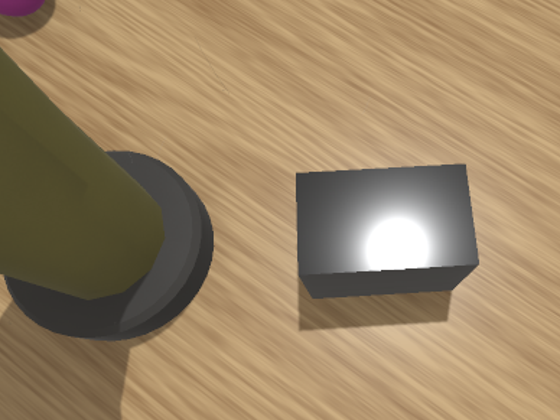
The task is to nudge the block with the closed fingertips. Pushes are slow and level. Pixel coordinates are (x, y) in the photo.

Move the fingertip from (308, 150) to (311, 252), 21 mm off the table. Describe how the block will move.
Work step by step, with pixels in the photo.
In the photo, it goes mostly down.
The center of mass is at (381, 237).
The push's line passes left of the center of mass.
Pushing down, left of the center of mass, turns it counterclockwise.
Answer: It slides, and turns counterclockwise by about 40° (seen from above).
